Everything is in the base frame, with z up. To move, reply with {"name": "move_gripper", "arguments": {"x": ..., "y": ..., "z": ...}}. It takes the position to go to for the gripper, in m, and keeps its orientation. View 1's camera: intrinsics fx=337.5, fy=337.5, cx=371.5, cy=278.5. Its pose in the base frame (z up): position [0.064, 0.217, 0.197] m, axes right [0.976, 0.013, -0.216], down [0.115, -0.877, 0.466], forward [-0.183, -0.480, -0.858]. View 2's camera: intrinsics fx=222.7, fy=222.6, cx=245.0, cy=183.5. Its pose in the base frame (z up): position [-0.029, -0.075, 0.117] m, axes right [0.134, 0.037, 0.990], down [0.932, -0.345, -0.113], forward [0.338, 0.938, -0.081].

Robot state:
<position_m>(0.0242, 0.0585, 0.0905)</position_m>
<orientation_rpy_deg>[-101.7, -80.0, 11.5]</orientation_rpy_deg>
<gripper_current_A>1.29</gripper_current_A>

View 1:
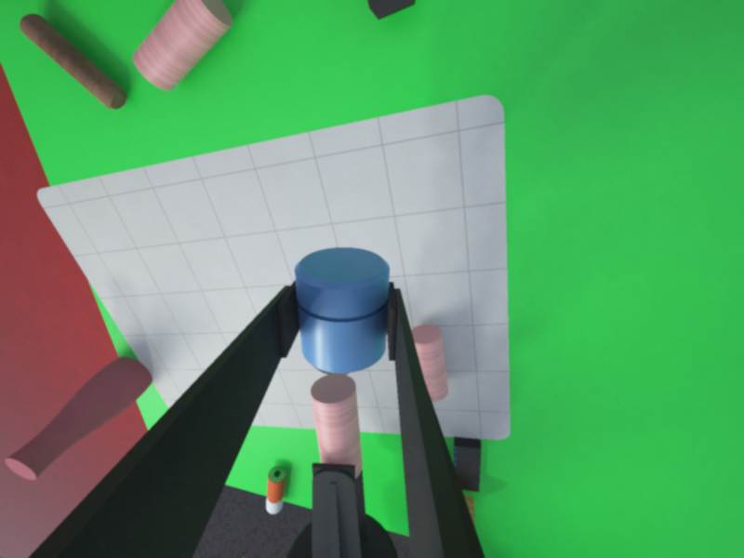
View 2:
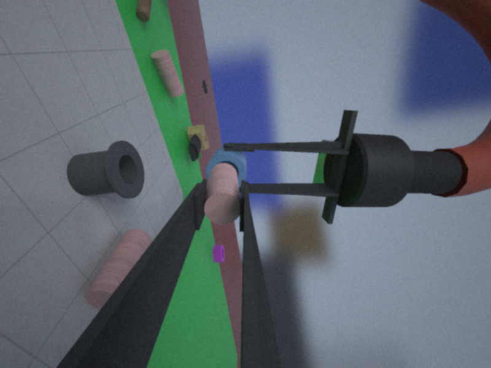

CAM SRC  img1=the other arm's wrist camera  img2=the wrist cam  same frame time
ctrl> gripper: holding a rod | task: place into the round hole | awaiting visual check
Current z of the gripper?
0.0905

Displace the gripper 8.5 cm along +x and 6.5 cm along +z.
{"name": "move_gripper", "arguments": {"x": 0.1092, "y": 0.0585, "z": 0.1555}}

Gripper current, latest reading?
1.29 A
